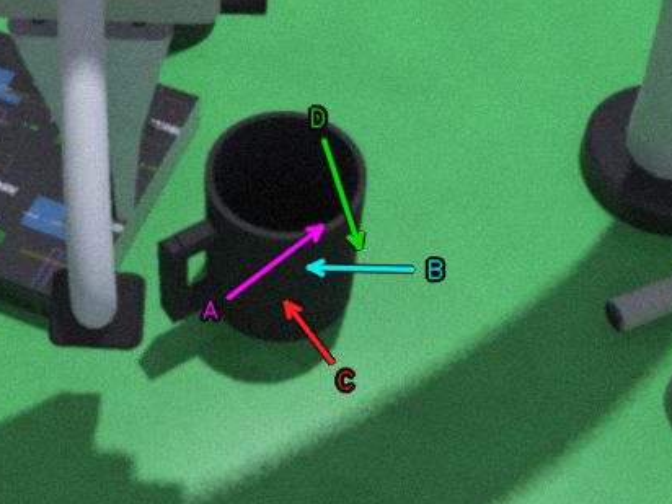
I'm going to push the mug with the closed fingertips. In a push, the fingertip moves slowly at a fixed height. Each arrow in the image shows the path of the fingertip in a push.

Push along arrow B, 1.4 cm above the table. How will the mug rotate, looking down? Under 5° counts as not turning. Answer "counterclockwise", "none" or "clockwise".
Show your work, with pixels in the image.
The push goes from (412, 269) to (309, 267).
In the image, it goes mostly left.
The center of mass is at (270, 241). Projected to the push's height, it's at (269, 268).
The push's line passes through the center of mass.
Pushing left, through the center of mass, slides it with almost no turn.
Answer: none
